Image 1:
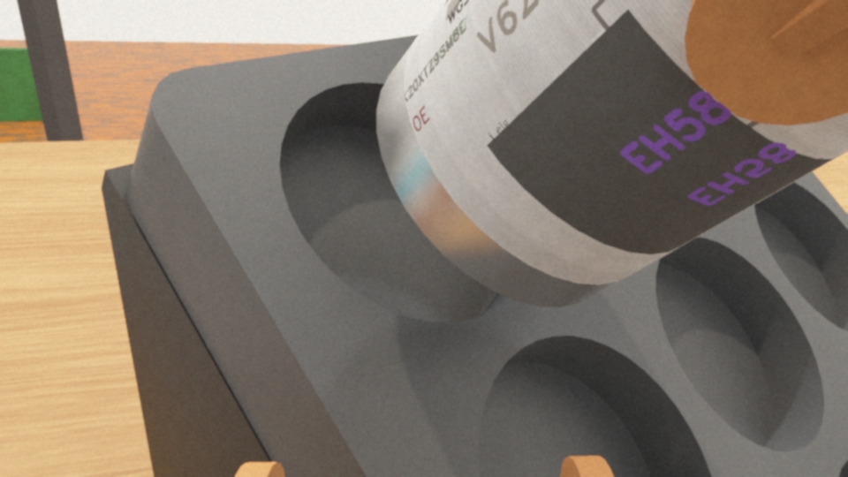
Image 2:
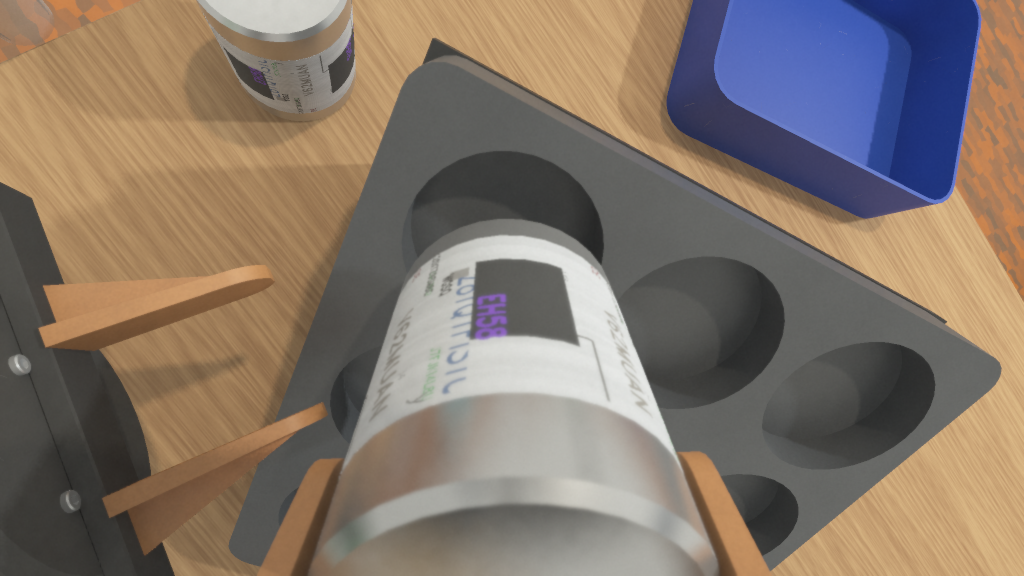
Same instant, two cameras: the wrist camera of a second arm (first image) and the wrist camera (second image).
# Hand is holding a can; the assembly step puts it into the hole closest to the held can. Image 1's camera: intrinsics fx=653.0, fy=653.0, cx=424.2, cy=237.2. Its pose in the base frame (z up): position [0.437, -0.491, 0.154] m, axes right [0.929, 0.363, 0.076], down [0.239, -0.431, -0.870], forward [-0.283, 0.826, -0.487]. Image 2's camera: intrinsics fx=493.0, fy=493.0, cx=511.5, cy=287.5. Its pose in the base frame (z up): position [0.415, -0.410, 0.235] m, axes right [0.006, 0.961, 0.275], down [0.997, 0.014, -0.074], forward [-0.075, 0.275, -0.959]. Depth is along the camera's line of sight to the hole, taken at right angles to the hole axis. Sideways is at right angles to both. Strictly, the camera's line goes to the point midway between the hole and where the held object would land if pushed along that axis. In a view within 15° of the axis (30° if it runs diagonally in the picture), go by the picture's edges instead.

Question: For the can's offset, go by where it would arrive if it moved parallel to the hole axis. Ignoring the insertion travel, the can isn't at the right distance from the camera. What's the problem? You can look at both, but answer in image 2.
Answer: It's too far from the camera.
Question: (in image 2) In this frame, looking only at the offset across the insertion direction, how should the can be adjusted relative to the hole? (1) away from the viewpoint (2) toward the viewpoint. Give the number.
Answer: 2
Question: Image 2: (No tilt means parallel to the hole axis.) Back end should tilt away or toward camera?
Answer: toward
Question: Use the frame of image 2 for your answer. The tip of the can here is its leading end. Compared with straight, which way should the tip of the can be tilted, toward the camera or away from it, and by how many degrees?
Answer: Away from the camera, 3°
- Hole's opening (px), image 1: (416, 192)
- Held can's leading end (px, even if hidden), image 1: (502, 174)
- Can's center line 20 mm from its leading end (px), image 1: (571, 113)
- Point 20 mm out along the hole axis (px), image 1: (465, 136)
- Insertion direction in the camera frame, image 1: [-0.48, 0.49, 0.73]
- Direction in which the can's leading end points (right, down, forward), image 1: [-0.52, 0.46, 0.72]
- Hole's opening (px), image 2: (503, 252)
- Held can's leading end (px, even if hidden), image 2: (506, 314)
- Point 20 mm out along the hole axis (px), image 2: (503, 283)
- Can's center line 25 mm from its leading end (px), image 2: (507, 373)
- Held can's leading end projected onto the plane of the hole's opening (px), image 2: (506, 284)
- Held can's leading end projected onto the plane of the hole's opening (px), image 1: (456, 219)
